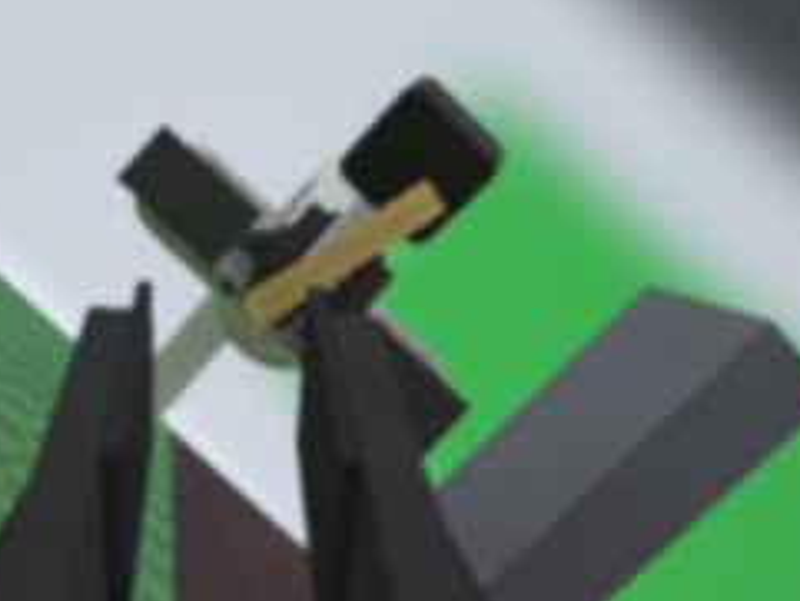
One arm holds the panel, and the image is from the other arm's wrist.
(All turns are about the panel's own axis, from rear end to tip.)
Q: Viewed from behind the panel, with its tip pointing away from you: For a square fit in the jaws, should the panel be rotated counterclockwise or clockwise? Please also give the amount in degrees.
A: 15° clockwise
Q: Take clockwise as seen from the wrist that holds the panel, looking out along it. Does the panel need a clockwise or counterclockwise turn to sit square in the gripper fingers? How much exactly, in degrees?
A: 15° clockwise
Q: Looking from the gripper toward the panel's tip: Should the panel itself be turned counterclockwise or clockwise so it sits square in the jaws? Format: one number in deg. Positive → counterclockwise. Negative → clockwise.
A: -15
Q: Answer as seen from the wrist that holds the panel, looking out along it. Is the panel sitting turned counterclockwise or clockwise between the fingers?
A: counterclockwise
